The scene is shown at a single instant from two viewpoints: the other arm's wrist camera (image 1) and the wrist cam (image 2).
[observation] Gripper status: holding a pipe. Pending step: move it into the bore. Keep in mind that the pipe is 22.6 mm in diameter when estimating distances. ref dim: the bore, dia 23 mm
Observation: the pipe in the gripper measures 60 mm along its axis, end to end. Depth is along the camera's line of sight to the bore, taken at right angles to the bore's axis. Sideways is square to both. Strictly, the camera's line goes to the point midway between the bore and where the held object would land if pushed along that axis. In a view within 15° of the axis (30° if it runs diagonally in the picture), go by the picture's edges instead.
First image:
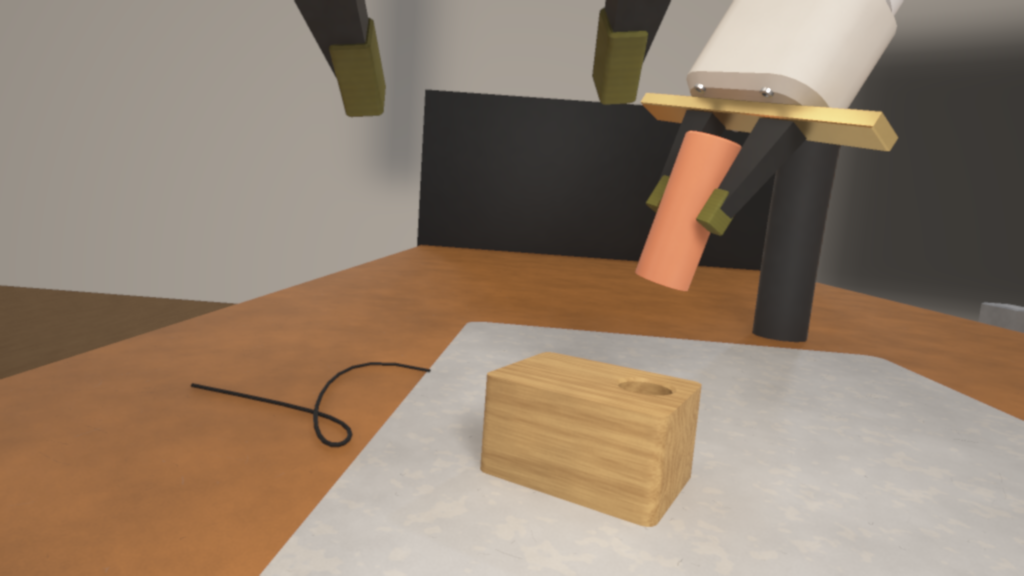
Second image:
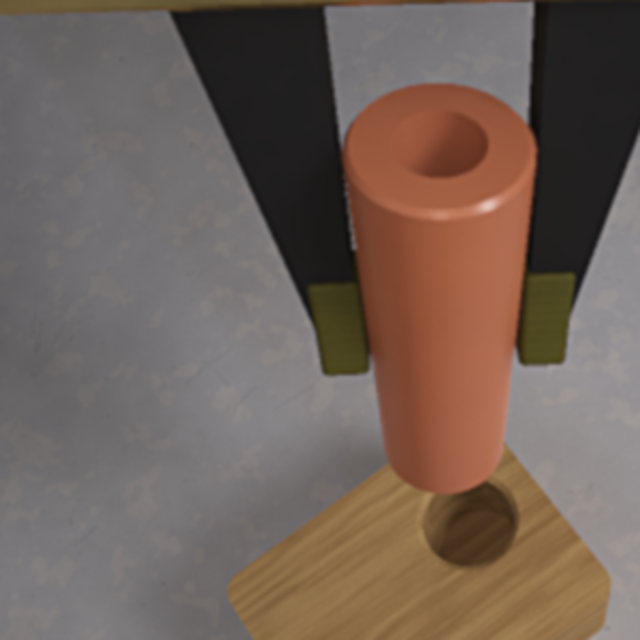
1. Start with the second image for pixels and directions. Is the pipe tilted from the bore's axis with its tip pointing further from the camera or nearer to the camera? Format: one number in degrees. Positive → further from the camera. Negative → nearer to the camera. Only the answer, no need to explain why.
-6
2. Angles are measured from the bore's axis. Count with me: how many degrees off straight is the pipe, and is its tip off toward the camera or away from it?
6 degrees, toward the camera.
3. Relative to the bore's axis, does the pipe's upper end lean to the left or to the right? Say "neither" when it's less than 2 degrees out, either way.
right
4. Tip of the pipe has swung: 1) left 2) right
1
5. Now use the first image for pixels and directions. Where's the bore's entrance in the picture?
(645, 386)
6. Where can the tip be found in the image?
(661, 281)
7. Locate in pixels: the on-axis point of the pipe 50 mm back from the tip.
(705, 164)
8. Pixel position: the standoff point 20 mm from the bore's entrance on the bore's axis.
(650, 340)
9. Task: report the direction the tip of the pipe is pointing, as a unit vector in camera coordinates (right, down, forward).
[-0.30, 0.93, 0.20]
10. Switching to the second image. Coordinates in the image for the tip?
(443, 441)
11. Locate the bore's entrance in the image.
(467, 520)
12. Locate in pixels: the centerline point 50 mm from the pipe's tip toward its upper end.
(440, 218)
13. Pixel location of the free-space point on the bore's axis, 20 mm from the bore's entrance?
(454, 492)
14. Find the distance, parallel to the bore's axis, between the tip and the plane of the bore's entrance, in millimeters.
46 mm
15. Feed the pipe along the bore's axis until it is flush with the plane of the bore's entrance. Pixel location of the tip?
(476, 517)
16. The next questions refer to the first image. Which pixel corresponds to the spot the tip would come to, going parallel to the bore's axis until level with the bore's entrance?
(649, 387)
